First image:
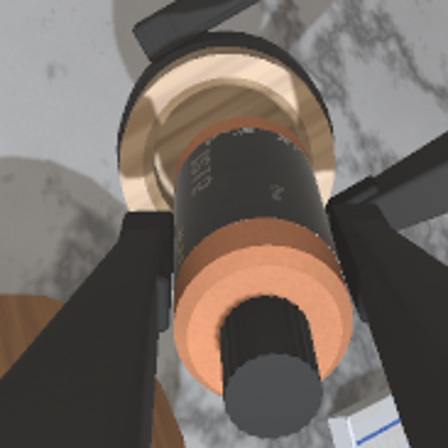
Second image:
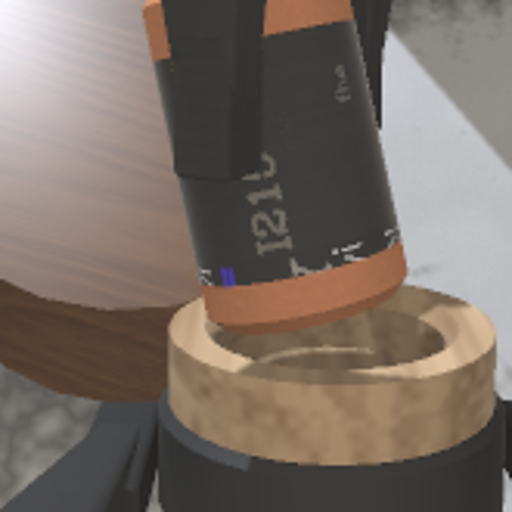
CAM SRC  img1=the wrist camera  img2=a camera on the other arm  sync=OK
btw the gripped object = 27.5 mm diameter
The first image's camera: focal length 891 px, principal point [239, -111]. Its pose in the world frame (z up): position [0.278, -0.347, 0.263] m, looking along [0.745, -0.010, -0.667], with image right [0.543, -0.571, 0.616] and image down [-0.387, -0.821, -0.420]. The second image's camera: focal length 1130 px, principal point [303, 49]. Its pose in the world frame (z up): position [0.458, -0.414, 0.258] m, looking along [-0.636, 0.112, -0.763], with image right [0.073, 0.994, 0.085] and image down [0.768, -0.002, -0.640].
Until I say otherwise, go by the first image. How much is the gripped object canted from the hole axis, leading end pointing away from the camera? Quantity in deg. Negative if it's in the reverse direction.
-13.6

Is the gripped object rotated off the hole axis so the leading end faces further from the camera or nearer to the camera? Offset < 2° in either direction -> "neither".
nearer

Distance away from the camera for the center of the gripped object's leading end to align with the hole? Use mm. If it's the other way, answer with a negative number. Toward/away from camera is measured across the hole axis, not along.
-2.2

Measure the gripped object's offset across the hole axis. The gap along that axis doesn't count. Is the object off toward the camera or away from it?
away

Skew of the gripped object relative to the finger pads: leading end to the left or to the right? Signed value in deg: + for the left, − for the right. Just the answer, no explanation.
1.0
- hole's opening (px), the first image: [227, 162]
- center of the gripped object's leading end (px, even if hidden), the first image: [243, 175]
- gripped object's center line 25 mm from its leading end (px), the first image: [253, 252]
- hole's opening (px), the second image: [332, 323]
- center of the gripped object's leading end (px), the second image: [310, 306]
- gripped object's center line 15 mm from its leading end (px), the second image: [287, 196]
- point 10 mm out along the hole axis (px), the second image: [332, 251]
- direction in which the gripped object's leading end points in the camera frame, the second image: [0.21, 0.98, -0.01]
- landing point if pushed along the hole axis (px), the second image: [310, 327]
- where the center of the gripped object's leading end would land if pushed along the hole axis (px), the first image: [242, 171]
